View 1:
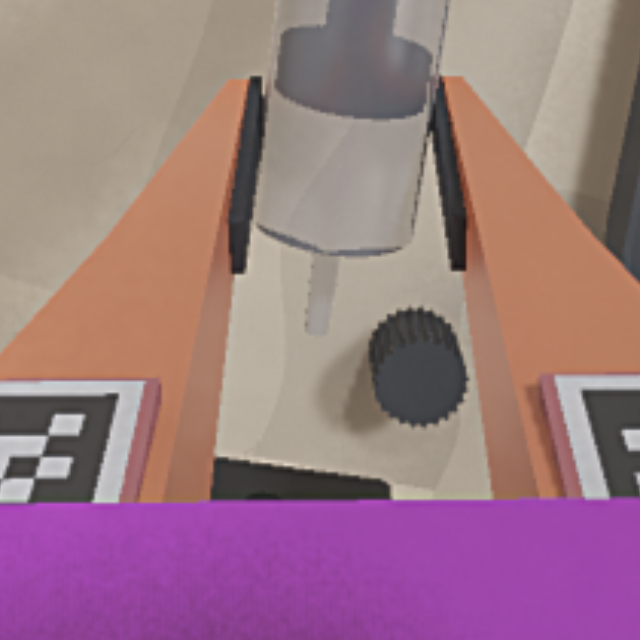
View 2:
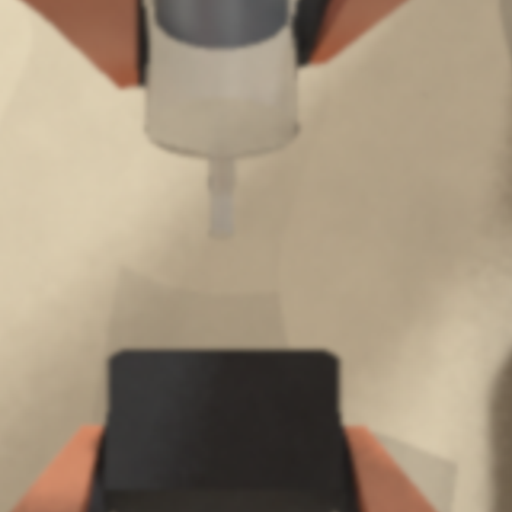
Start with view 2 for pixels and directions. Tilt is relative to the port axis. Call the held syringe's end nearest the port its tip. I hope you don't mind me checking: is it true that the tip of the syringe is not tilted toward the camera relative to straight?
Yes
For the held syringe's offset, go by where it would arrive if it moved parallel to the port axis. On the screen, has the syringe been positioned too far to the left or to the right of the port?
It has been positioned too far to the right.
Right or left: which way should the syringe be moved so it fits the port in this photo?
left
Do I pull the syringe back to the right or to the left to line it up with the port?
left
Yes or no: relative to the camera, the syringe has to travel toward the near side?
Yes
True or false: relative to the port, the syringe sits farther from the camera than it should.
True
